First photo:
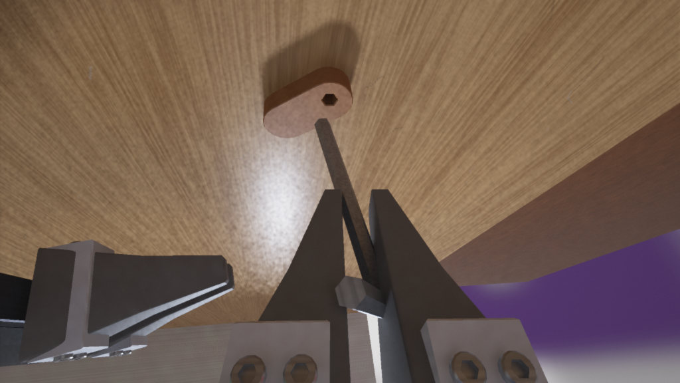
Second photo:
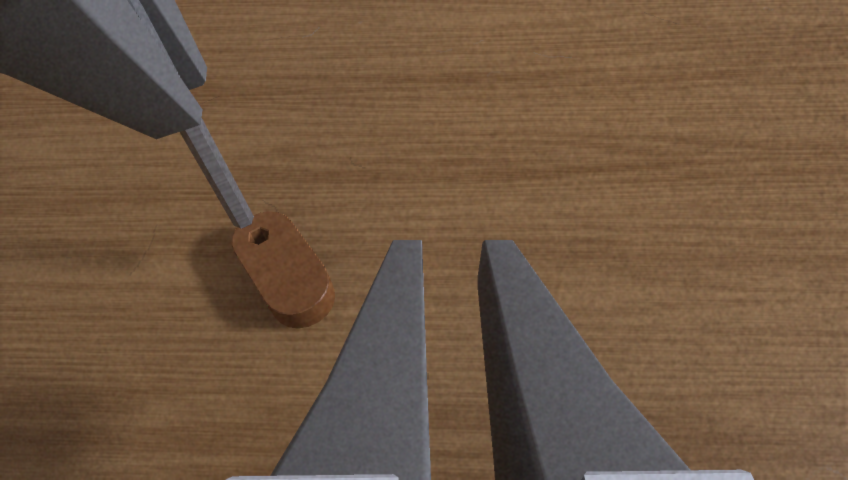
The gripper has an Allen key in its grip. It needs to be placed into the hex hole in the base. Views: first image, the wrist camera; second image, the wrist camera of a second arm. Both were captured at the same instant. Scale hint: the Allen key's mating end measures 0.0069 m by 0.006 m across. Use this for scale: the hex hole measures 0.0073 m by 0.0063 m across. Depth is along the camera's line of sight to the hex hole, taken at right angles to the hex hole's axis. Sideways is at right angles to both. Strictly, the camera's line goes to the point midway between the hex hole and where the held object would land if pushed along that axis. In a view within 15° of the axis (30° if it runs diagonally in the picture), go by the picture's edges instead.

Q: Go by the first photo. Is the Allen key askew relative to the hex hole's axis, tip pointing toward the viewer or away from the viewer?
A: away
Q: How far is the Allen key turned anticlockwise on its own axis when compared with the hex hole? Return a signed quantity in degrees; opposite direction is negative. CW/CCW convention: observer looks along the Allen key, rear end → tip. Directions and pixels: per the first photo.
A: -5
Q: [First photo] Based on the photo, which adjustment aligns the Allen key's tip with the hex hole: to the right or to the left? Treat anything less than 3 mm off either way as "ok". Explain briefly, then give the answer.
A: Tip at [321, 123], hex hole at [329, 100]
Gap along the axis ≈ 14.2 mm
Pushed straight in, it lands at [319, 100]
Its miss has a component of 10.1 px to the left
Scale that way ≈ 2.17 px/mm
Offset = 10.1 / 2.17 = 4.7 mm
Answer: right
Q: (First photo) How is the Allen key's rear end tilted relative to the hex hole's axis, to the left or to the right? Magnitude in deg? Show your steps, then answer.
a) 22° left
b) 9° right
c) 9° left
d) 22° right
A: Tip at [321, 123]
50 mm back along its center line: [354, 221]
If it were straight, that would be at [331, 229]
The difference has a component of 23.6 px to the right
At about 2.93 px/mm, that's 23.6 / 2.93 = 8.1 mm
Its rear end leans asin(8.1 / 50) = 9° that way, so its tip points to the left
Answer: b
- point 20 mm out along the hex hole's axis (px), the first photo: [333, 132]
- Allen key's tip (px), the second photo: [244, 221]
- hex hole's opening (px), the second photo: [258, 235]
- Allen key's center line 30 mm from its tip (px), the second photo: [202, 146]
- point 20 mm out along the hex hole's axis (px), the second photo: [238, 199]
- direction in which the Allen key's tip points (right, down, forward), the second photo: [0.13, 0.67, 0.73]
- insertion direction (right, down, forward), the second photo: [0.05, 0.56, 0.82]
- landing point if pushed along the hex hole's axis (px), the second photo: [258, 246]
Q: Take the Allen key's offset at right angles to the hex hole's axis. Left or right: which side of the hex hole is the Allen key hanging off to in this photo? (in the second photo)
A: left
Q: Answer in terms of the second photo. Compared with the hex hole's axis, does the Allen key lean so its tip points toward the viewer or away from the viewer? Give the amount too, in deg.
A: toward, 10°
